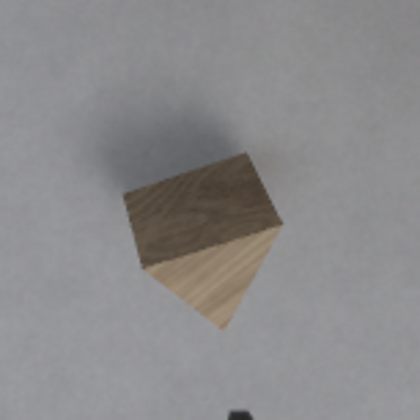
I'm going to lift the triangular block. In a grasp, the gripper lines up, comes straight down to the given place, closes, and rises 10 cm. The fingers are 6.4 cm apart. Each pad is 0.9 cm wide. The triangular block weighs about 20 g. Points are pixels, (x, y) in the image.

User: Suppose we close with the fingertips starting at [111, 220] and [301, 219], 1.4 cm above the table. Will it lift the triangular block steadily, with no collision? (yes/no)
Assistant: yes
